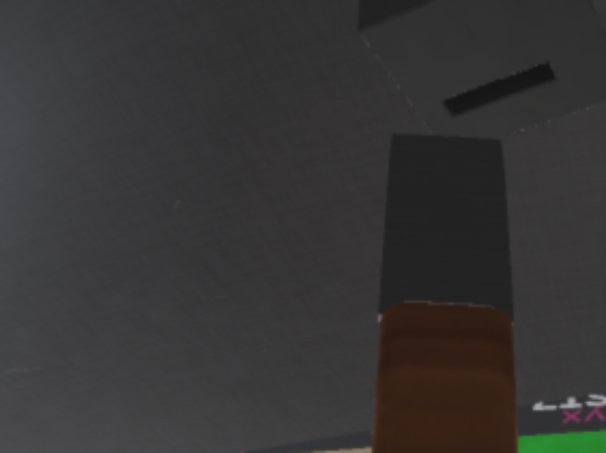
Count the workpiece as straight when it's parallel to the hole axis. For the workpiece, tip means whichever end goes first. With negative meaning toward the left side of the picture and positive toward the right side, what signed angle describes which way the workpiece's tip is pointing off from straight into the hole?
+2°
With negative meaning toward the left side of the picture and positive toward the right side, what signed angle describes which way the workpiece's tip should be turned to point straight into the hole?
-2°
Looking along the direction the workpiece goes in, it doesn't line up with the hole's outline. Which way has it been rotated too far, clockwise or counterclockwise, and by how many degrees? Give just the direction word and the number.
clockwise 30
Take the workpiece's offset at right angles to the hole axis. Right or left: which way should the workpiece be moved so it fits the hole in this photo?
right
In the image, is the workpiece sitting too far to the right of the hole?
No
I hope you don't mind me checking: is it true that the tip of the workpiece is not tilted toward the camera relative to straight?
Yes
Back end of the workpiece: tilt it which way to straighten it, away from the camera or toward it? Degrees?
Away from the camera, 3°
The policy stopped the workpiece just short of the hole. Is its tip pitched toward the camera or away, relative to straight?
Its tip is pitched away from the camera.
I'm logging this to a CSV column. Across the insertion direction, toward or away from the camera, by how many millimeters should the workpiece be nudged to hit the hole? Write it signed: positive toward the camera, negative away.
-5
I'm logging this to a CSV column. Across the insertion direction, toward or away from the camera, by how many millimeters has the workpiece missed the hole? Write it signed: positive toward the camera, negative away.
5
